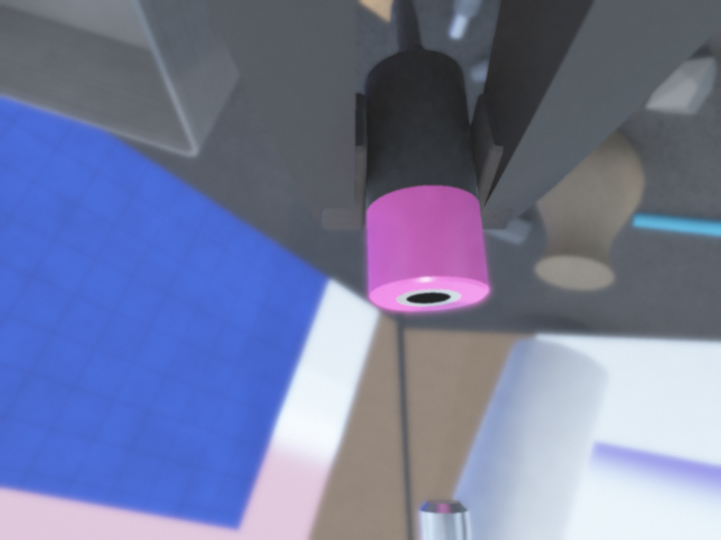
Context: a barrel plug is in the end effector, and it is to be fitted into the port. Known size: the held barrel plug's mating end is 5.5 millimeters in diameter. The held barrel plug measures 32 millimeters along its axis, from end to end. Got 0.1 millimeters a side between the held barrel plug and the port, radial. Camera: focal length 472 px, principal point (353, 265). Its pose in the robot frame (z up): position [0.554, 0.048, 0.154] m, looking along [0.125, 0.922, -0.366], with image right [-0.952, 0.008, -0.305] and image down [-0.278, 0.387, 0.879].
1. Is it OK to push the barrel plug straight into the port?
Yes. It's lined up and straight, so push it straight in.
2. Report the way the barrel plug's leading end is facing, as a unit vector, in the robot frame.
[0.32, -0.06, -0.95]
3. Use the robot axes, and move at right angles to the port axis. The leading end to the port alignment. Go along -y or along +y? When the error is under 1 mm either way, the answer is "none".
none
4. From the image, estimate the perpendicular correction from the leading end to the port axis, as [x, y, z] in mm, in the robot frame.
[0.0, 0.0, 0.0]
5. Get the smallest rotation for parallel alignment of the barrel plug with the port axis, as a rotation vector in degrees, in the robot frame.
[0, 0, 0]
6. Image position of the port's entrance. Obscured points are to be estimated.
(428, 298)
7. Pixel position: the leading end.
(442, 501)
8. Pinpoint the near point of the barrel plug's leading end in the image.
(443, 503)
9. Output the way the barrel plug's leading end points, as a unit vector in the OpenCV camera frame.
[-0.02, -0.94, 0.33]
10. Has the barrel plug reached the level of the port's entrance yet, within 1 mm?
No
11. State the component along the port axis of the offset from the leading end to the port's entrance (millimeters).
23
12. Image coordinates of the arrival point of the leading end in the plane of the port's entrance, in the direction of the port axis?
(428, 298)
